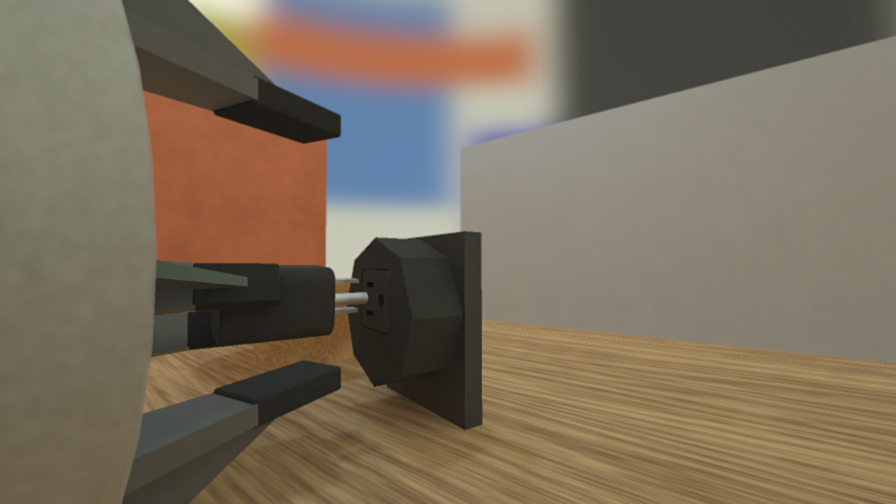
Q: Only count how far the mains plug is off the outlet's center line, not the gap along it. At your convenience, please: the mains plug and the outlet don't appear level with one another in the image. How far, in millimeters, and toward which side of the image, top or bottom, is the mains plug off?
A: Toward the top, 2 mm
